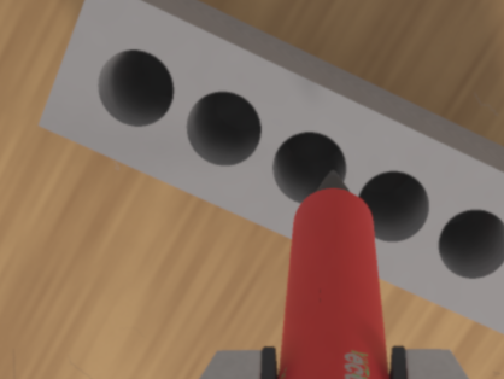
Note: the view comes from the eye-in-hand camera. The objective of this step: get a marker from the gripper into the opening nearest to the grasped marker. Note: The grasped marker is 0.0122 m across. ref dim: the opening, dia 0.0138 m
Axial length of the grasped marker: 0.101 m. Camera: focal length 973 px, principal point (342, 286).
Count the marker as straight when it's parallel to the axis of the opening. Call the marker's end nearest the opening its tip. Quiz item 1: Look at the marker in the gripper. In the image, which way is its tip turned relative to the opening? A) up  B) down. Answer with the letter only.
A

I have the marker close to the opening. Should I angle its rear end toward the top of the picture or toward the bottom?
Top

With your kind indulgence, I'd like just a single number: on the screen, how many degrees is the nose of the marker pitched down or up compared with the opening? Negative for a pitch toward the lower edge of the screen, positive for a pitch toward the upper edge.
+7°

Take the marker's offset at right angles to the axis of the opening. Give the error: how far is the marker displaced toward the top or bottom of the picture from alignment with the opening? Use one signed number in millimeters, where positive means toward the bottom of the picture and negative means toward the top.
-1.1 mm

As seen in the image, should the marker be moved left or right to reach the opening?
Left

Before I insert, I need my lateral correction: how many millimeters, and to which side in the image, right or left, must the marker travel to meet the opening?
4.3 mm, left
